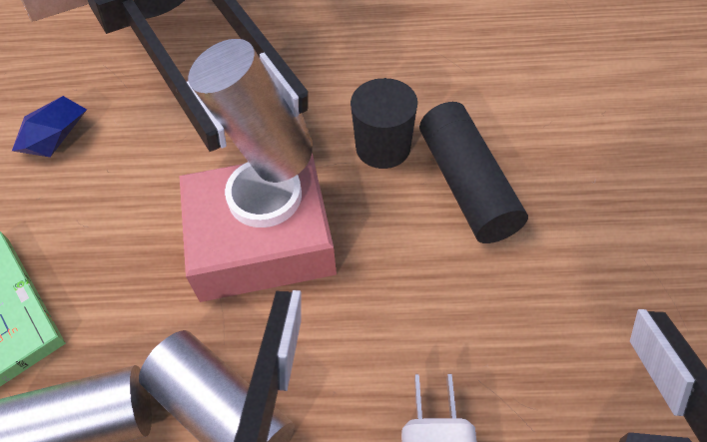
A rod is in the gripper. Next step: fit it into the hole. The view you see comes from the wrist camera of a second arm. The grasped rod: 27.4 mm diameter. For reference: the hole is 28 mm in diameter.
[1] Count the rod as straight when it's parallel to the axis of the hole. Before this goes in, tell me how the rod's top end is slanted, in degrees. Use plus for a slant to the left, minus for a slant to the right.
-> +16°

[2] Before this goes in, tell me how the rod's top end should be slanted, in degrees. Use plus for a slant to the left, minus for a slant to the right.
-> -16°

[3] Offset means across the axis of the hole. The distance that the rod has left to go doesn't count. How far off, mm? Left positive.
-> -12 mm

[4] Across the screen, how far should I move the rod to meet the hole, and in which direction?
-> 12 mm to the left

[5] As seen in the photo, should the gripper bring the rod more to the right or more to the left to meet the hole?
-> It should bring it more to the left.

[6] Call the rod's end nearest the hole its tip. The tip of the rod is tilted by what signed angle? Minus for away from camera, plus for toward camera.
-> +5°

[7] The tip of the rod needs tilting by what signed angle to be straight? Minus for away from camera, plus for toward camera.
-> -5°

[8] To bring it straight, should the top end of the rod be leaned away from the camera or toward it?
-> Lean it 5 degrees toward the camera.

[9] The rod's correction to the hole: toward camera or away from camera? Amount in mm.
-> Toward camera, 9 mm.

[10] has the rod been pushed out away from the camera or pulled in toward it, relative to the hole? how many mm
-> pushed out away from the camera, 9 mm
